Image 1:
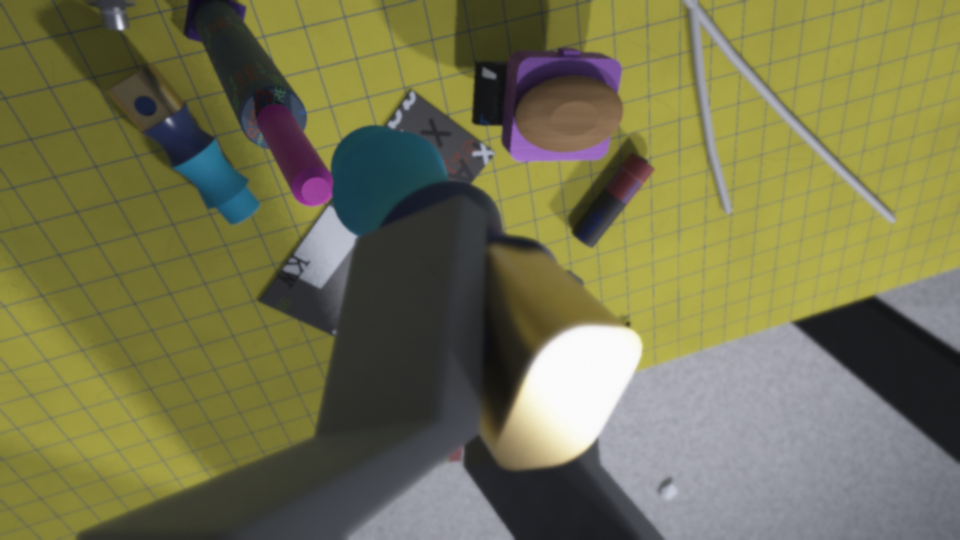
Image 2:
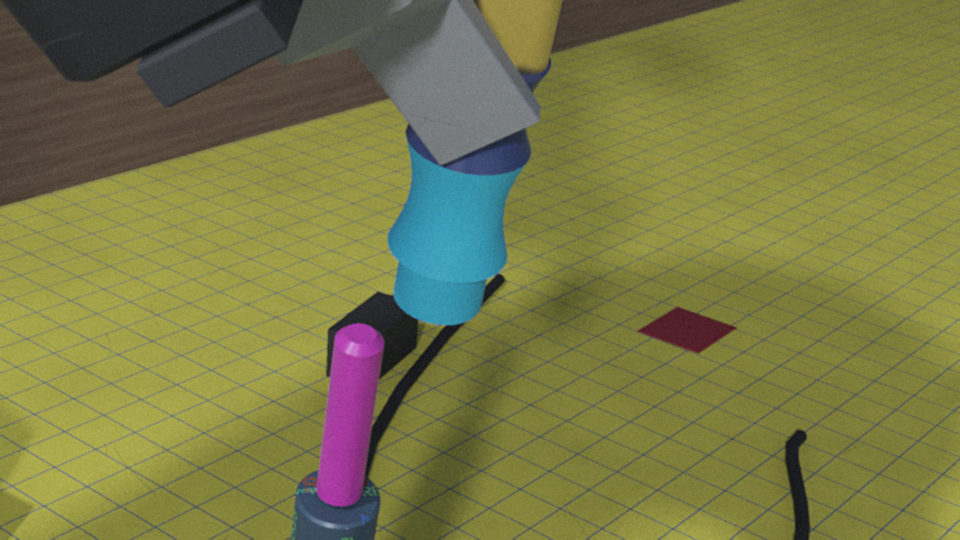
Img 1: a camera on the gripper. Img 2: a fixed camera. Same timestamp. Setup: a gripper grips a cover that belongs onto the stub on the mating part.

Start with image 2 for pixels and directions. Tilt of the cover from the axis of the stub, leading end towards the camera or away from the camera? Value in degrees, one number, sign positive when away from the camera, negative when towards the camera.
-2
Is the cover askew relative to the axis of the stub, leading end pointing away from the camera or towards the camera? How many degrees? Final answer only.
2° towards
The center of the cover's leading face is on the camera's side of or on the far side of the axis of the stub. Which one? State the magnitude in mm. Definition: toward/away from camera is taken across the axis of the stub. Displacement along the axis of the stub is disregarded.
0.6 mm to the camera's side
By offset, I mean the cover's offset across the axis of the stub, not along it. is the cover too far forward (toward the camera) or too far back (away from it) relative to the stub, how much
too far forward, 0.6 mm
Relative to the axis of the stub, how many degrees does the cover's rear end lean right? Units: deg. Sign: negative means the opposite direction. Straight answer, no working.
1
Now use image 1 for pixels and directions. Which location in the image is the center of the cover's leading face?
[371, 165]
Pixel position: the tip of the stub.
[315, 190]
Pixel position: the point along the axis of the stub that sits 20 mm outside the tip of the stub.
[344, 239]
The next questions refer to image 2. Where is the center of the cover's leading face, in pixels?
[437, 298]
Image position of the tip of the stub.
[360, 333]
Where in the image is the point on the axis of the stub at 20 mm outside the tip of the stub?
[372, 243]
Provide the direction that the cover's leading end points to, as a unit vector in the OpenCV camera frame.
[-0.18, 0.81, 0.56]
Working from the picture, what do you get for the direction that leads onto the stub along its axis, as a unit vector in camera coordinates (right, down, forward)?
[-0.15, 0.79, 0.59]
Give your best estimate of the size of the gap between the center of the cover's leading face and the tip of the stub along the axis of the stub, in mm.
10.8
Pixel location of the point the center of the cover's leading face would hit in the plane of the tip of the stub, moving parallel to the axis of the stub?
[428, 346]
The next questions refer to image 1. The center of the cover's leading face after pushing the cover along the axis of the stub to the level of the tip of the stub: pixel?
[353, 142]
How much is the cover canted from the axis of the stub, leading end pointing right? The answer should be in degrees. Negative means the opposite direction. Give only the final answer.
1
